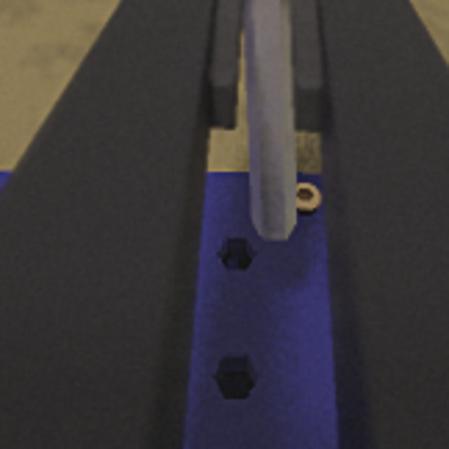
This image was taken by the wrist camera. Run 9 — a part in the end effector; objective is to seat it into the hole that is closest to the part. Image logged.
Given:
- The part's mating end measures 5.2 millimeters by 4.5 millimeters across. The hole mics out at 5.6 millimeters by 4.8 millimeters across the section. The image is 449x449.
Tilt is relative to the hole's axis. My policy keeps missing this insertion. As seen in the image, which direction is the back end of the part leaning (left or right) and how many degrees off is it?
Left, 2 degrees
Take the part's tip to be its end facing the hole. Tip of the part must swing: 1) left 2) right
1
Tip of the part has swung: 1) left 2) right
2
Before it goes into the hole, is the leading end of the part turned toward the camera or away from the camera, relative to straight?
away
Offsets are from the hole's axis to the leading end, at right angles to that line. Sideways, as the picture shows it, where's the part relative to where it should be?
Too far right
